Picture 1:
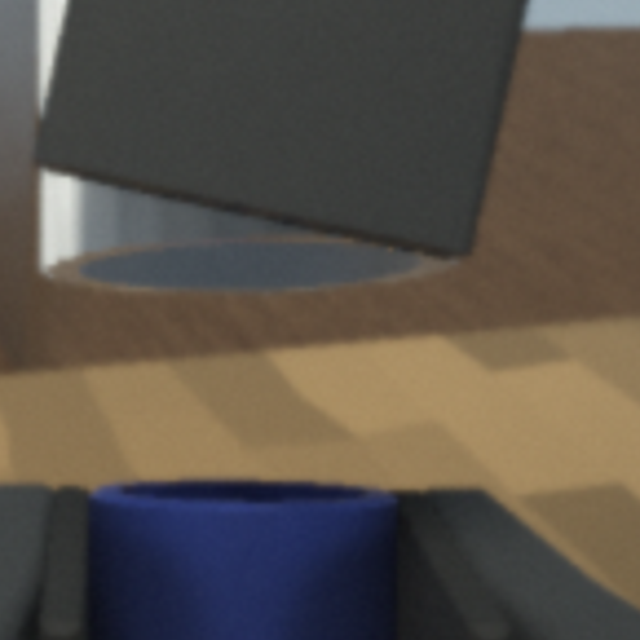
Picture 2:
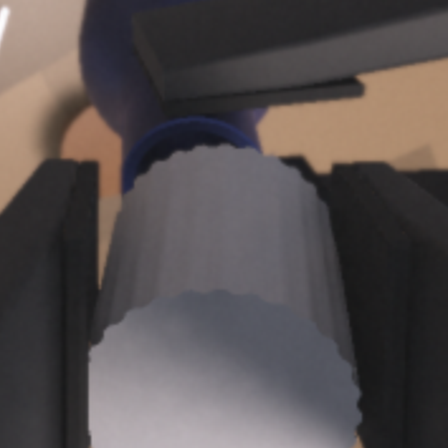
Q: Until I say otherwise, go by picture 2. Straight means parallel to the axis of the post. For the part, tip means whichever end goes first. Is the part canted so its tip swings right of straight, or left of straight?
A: Right
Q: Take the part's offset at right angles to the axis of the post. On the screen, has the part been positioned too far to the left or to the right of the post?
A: It has been positioned too far to the right.
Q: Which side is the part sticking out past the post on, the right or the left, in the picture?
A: right
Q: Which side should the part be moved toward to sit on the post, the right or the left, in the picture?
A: left
